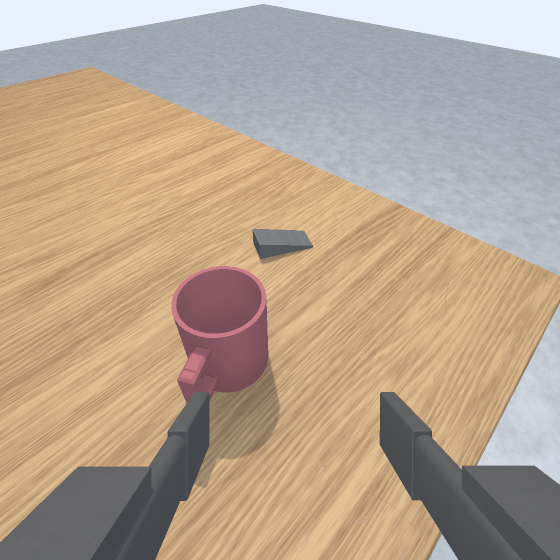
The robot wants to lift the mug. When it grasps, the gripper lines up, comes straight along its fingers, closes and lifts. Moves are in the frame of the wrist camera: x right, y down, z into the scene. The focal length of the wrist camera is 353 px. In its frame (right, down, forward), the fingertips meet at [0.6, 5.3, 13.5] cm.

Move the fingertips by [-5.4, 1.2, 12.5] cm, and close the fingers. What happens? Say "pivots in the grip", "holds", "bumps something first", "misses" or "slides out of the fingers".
holds
